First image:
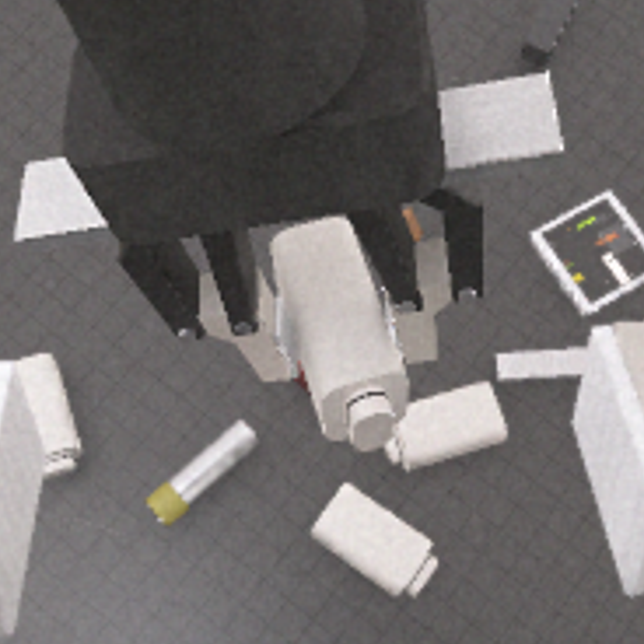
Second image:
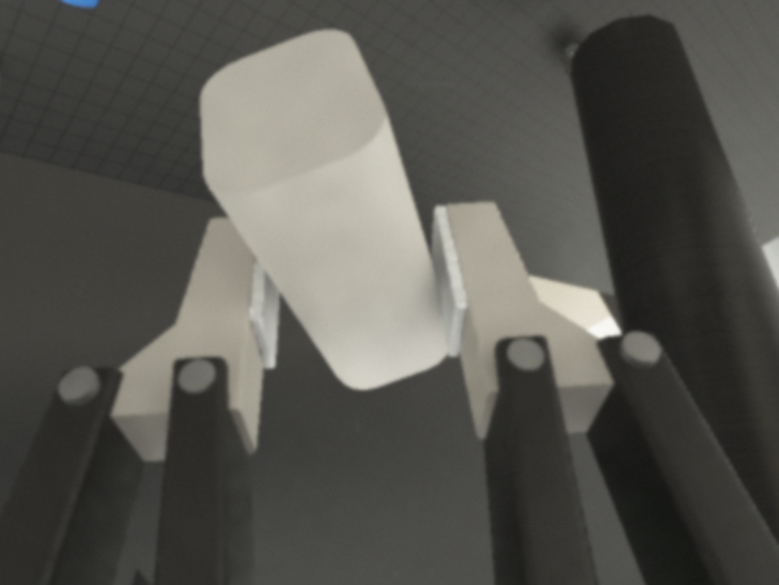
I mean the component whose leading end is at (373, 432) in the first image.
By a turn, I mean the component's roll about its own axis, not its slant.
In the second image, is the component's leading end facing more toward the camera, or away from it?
away
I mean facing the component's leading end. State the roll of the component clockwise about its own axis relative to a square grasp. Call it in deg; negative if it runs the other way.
10
